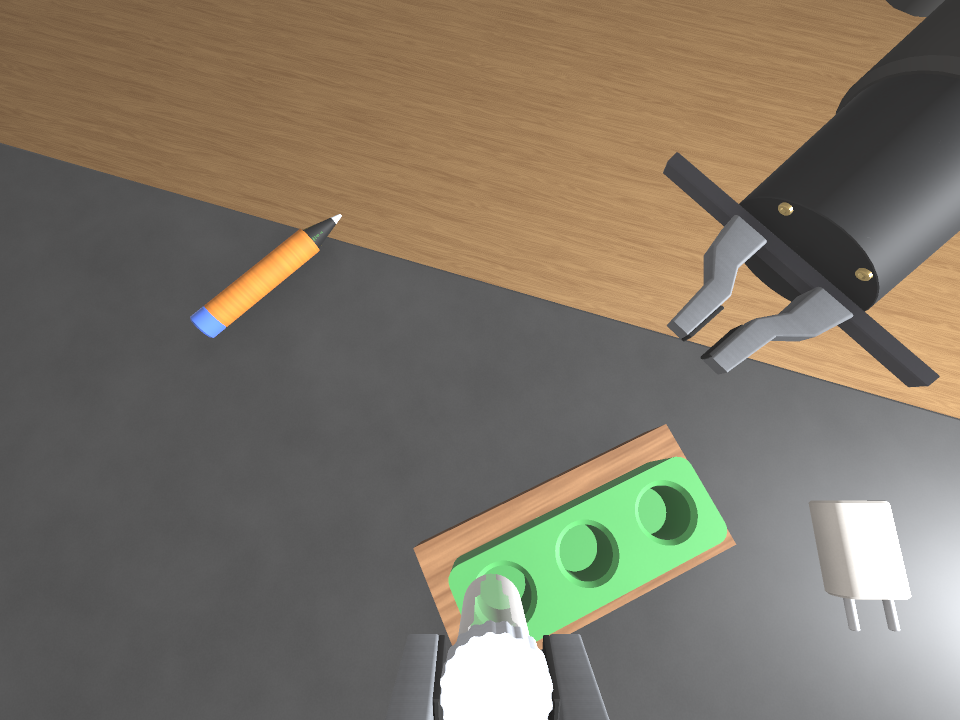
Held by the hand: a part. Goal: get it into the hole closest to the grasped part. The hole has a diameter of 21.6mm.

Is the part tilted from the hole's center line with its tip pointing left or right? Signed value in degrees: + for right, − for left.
0.8
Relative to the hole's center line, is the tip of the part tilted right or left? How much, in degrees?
Right, 0.8 degrees
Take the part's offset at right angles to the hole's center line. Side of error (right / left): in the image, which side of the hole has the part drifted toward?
Left
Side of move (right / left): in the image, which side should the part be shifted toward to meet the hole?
Right
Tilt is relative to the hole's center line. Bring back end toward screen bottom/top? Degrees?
Toward screen top, 5.6°
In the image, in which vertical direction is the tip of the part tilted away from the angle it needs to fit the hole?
Up
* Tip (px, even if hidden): (492, 603)
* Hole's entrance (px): (504, 595)
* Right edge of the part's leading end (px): (518, 603)
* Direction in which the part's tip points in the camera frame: [0.01, 0.17, 0.99]
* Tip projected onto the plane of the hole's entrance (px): (491, 596)
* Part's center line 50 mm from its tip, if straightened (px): (497, 650)
